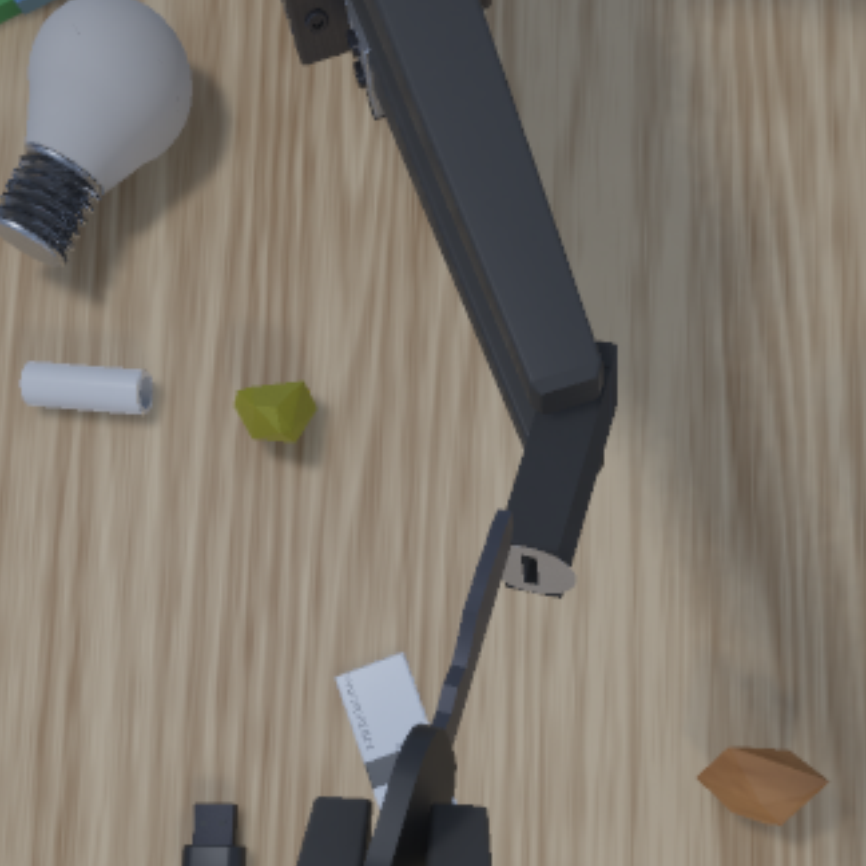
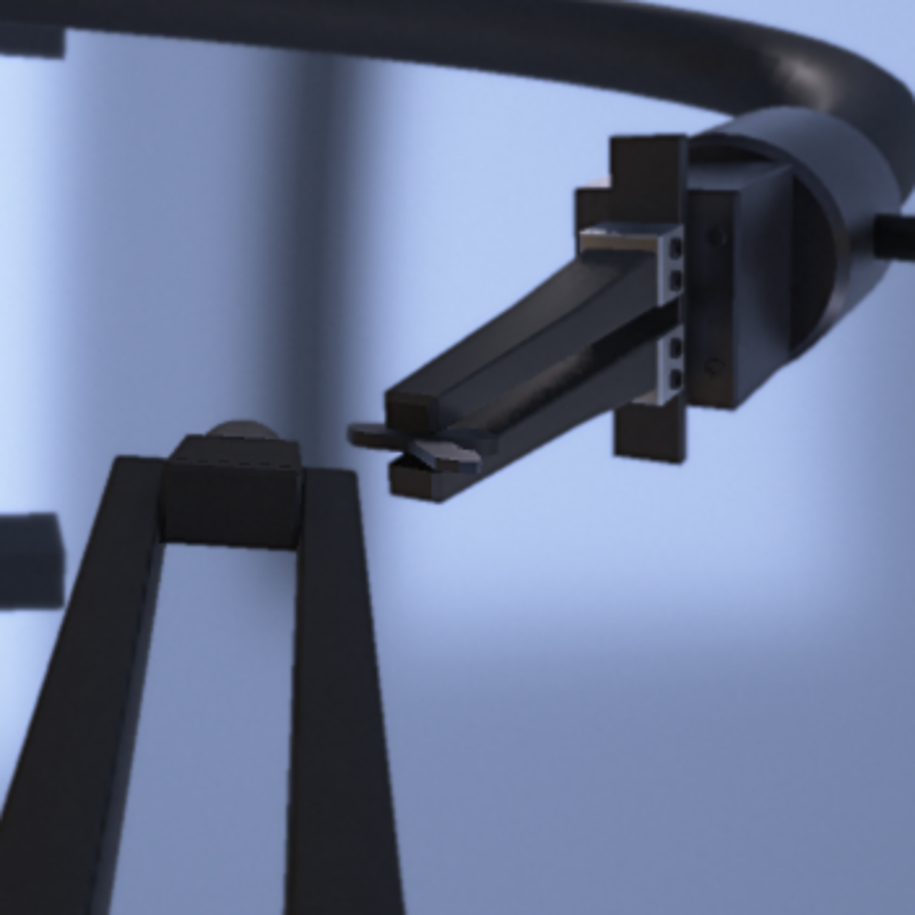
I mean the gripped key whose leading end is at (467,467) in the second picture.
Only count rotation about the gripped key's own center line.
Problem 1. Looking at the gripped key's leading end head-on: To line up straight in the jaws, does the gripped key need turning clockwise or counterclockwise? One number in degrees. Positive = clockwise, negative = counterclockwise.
-8

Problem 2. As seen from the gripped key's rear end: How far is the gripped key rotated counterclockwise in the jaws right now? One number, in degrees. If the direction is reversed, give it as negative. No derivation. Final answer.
8

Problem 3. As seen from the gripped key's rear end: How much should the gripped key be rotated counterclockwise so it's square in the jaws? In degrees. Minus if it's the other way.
-8
